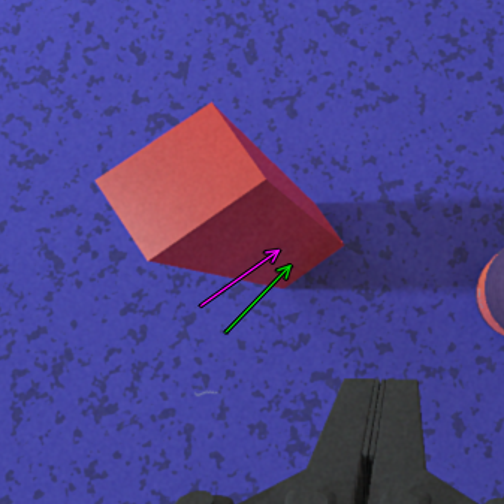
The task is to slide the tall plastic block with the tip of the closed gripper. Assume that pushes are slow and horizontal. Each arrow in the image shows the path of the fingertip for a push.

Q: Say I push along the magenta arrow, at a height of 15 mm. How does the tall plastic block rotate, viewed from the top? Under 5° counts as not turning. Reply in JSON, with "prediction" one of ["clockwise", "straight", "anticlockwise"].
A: {"prediction": "straight"}
